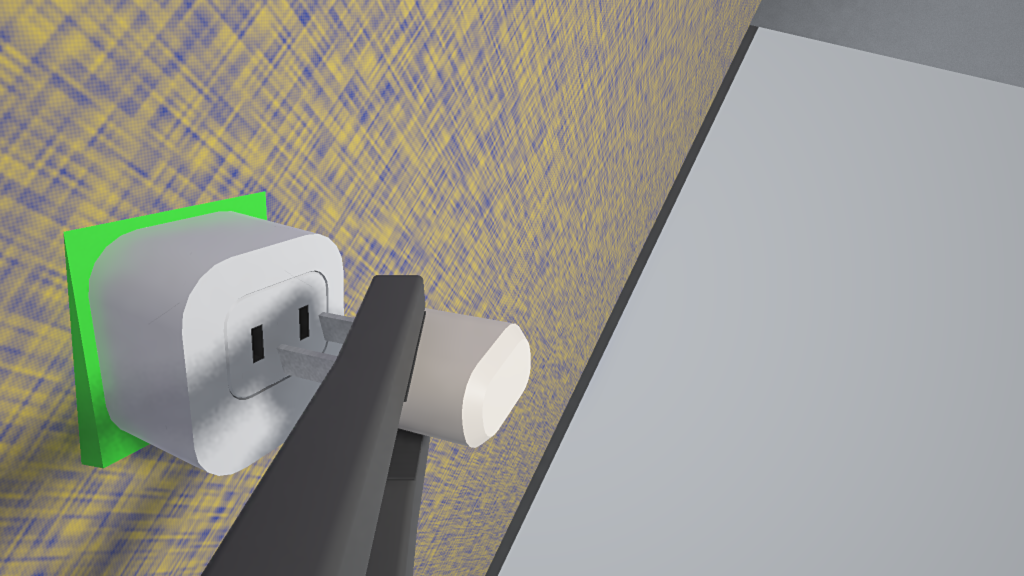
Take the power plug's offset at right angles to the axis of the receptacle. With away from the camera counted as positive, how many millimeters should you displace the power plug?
-2 mm
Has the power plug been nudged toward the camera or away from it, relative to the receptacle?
Away from it
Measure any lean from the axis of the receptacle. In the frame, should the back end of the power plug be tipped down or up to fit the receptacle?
down
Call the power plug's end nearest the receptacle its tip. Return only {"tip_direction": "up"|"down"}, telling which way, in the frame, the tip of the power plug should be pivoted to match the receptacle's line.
{"tip_direction": "up"}
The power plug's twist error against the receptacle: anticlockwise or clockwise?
The twist error is anticlockwise.
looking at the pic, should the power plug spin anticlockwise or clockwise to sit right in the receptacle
clockwise
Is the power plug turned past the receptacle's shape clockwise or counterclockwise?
counterclockwise
